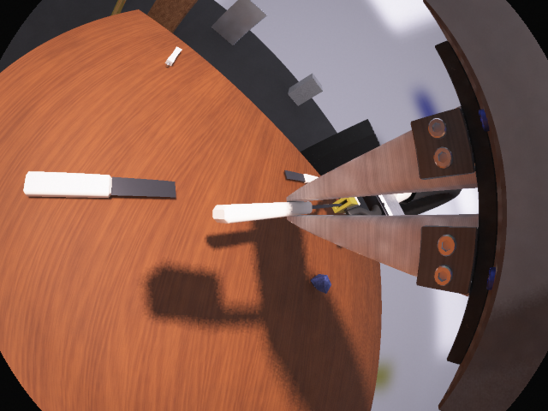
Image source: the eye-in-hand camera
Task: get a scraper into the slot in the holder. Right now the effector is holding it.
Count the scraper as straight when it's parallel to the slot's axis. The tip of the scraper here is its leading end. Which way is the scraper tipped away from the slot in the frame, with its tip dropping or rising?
rising

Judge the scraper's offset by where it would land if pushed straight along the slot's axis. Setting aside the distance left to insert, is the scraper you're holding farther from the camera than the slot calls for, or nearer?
Nearer

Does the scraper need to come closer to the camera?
No.

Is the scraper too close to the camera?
Yes.

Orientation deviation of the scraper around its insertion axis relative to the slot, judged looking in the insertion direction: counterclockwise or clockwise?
clockwise

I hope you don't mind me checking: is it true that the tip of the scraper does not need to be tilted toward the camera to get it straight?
Yes

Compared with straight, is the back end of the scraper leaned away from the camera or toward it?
Away from the camera
